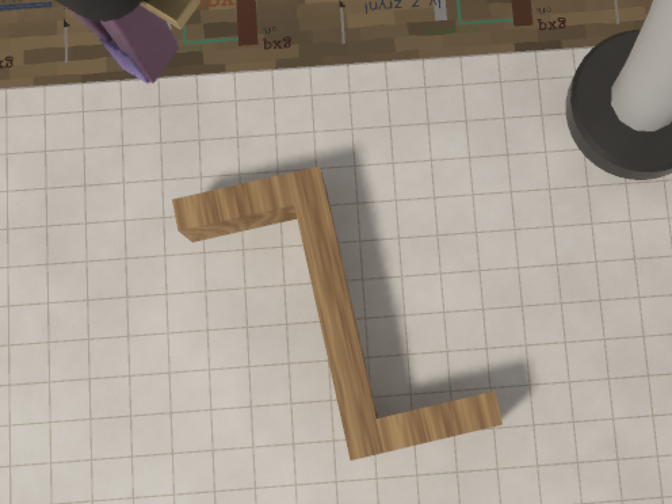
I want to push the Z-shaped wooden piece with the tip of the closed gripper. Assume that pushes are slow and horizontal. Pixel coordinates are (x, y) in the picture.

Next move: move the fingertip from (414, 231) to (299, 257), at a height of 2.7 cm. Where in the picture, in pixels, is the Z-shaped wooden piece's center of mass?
(336, 313)

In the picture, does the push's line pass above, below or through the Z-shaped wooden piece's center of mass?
Above it

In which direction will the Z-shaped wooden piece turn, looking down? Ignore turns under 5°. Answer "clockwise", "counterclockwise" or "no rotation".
counterclockwise
